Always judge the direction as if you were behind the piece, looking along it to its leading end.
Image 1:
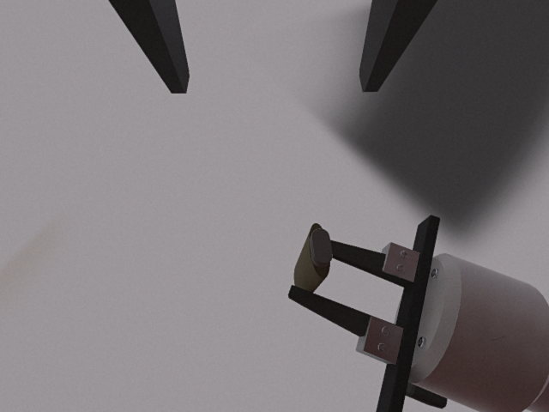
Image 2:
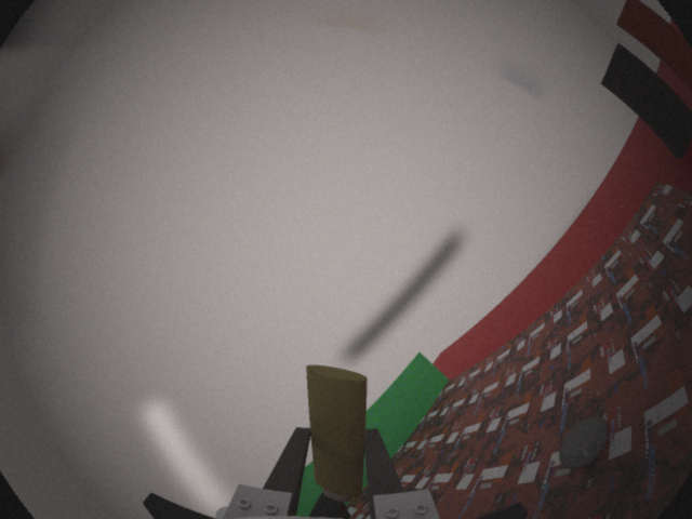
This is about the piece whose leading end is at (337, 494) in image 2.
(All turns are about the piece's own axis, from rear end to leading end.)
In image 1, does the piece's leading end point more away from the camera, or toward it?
toward
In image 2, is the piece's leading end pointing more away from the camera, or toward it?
away
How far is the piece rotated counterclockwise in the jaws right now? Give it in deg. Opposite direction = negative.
-26
